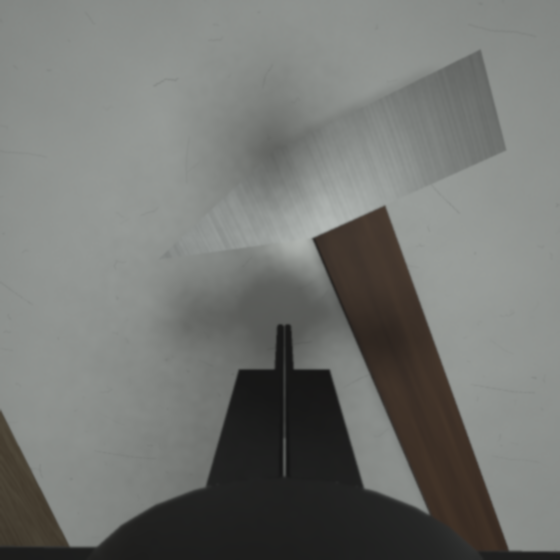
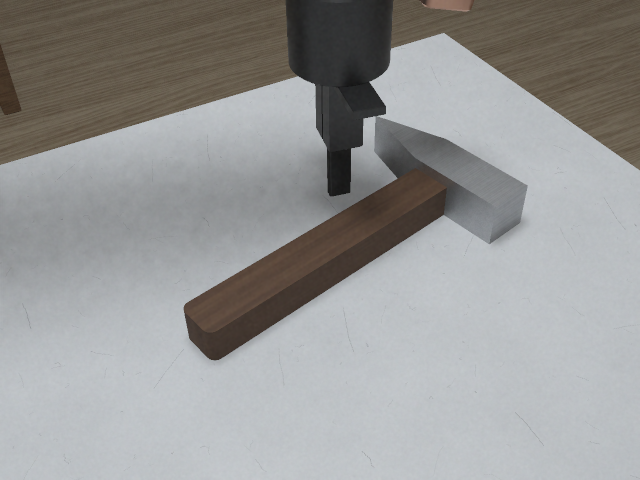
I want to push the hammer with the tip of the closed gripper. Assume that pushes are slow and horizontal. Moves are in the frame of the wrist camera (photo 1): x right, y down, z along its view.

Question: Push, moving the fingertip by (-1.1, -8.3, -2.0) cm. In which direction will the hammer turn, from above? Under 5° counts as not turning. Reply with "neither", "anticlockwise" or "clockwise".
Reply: clockwise

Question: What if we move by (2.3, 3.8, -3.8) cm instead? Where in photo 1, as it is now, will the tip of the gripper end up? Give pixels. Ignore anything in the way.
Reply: (351, 467)
